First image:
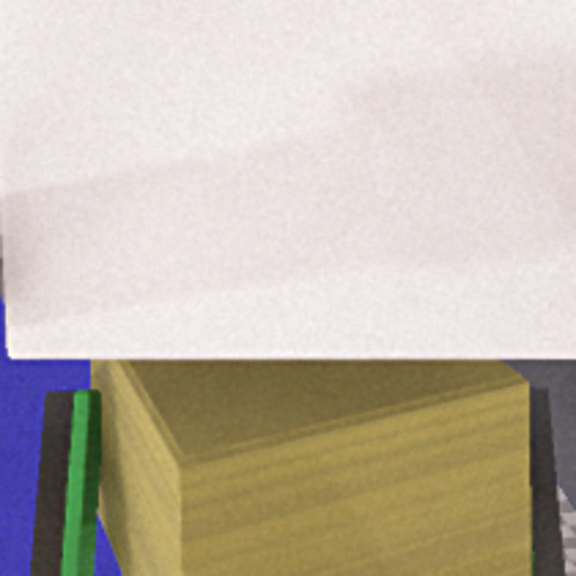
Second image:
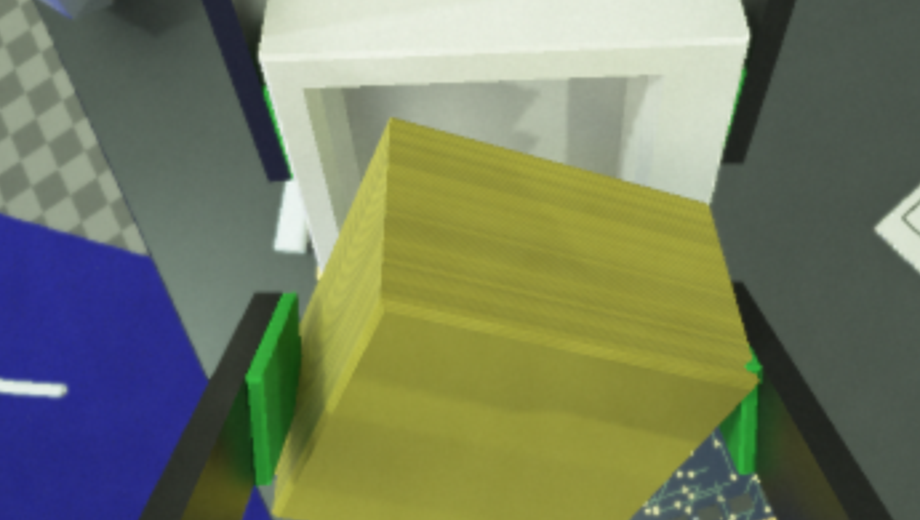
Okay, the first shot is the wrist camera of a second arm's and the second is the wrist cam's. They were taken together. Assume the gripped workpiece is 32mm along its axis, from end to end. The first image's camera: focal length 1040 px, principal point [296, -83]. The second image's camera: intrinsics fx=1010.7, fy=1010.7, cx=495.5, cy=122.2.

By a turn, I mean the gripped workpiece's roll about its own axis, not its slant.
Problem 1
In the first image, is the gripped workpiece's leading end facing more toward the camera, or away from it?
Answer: toward
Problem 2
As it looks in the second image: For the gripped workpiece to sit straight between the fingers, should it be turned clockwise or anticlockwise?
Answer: anticlockwise
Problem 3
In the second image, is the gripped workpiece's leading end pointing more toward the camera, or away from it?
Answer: away
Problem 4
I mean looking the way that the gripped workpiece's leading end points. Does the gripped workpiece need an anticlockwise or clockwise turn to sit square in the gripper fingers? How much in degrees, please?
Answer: anticlockwise, 22.3 degrees
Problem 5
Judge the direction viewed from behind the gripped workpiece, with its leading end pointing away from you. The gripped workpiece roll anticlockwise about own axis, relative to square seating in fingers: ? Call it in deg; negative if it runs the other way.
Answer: -22.3
